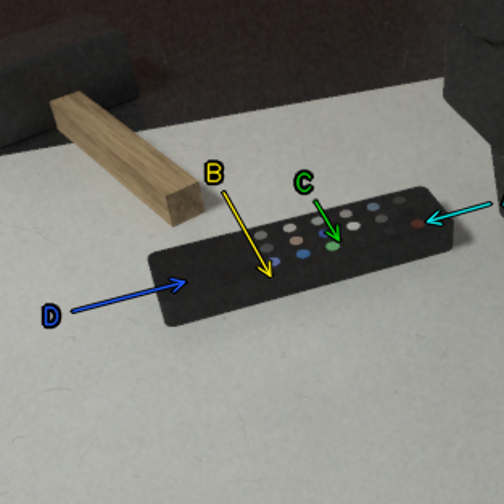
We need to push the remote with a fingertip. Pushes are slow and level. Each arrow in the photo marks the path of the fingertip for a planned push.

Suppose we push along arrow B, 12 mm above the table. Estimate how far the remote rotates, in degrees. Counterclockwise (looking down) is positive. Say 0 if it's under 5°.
27
